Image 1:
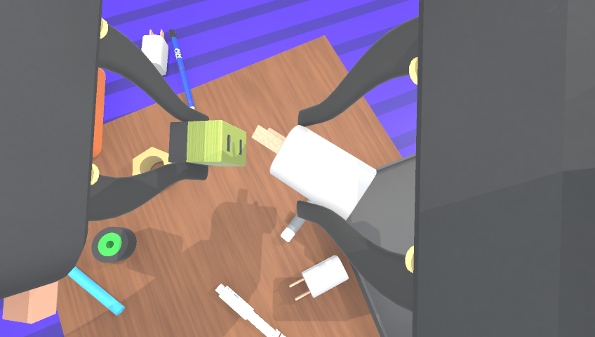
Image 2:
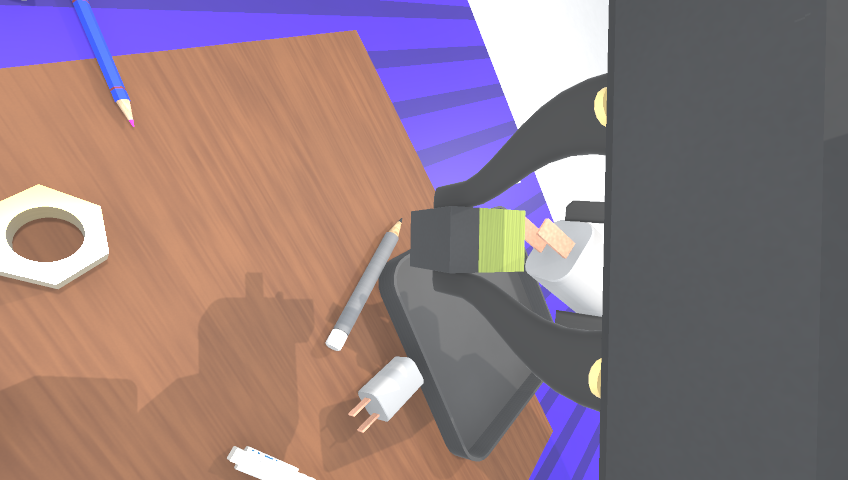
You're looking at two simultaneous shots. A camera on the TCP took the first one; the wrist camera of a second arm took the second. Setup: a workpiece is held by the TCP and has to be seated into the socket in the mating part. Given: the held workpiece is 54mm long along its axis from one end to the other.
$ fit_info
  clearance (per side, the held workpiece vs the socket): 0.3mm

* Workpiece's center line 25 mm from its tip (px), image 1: [305, 160]
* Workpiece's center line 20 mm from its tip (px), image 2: [563, 254]
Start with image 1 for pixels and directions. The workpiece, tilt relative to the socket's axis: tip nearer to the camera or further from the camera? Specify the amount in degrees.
Further, 6 degrees
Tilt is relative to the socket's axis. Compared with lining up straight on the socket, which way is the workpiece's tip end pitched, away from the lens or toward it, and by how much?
Away from the lens, 6°
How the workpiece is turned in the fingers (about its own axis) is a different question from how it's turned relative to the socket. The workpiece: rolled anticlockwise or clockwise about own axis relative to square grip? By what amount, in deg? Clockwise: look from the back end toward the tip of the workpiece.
Anticlockwise, 3 degrees
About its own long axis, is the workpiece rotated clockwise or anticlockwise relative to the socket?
Anticlockwise
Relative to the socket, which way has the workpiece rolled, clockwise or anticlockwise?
Anticlockwise
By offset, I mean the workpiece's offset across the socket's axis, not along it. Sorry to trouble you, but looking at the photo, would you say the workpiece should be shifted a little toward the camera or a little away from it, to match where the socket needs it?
toward
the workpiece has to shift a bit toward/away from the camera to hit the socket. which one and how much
toward, 1.1 mm
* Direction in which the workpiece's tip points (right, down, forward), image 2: [-0.74, -0.55, -0.39]
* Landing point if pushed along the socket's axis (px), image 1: [235, 132]
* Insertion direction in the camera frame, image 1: [-0.97, 0.00, 0.22]
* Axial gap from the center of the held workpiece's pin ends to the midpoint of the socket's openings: 12.9 mm
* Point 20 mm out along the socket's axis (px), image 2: [544, 241]
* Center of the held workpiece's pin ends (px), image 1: [260, 132]
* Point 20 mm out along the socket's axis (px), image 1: [275, 144]
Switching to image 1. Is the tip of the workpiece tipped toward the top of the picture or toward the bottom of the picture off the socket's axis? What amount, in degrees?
Up, 32 degrees
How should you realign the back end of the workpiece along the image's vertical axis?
Tilt it up
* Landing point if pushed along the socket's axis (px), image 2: [499, 222]
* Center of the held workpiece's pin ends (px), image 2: [529, 223]
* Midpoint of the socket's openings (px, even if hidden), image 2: [498, 240]
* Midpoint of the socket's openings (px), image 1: [235, 145]
